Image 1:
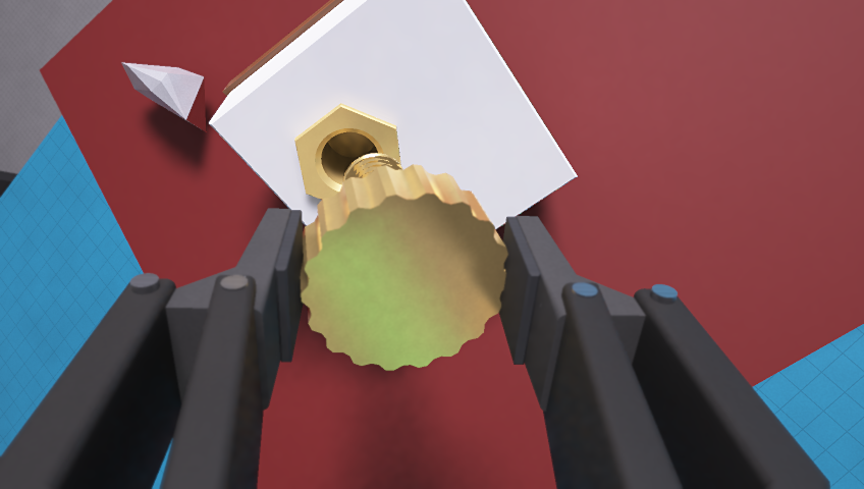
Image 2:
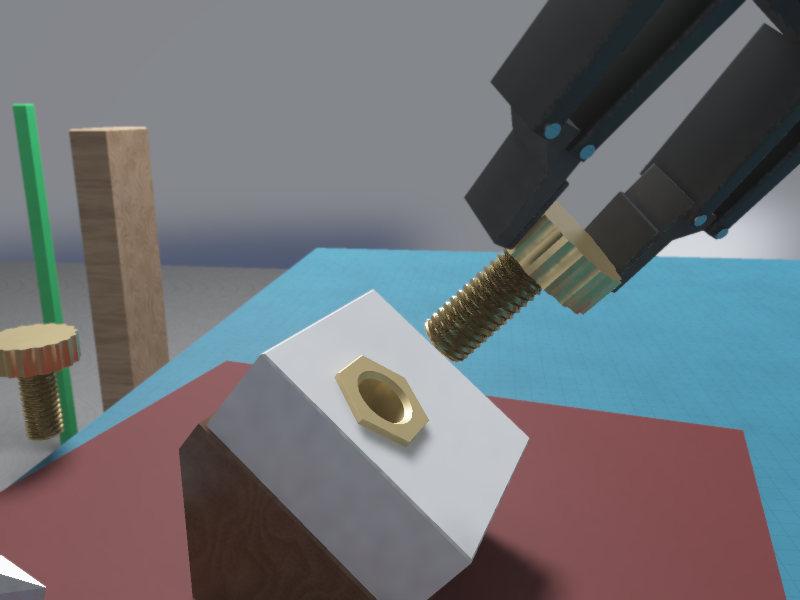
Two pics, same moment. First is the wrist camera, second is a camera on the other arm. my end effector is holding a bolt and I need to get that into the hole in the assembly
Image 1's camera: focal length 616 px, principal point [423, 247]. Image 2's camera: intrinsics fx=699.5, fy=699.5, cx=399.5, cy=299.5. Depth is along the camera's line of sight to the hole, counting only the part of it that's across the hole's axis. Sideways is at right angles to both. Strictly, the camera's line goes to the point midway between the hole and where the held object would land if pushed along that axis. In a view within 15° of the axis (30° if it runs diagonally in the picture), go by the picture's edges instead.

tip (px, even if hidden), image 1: [374, 181]
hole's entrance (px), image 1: [350, 161]
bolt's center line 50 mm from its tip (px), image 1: [401, 266]
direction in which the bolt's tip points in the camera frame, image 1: [-0.20, -0.50, 0.85]
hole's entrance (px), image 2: [385, 396]
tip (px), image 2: [443, 342]
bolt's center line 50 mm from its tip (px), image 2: [548, 247]
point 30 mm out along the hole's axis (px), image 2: [435, 342]
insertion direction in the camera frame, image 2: [-0.59, 0.69, 0.43]
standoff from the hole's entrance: 28 mm
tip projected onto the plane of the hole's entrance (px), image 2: [397, 390]
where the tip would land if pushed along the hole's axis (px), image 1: [373, 150]
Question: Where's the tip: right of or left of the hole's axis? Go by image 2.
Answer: right
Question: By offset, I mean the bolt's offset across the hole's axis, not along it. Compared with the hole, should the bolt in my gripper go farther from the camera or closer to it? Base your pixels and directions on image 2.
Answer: It should go closer to the camera.
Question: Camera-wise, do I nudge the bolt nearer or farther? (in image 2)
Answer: nearer
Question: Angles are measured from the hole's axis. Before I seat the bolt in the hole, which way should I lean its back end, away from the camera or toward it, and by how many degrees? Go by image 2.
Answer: Toward the camera, by 4.5 degrees.
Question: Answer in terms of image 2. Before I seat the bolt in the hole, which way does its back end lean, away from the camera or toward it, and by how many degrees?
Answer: Away from the camera, by 4.5 degrees.
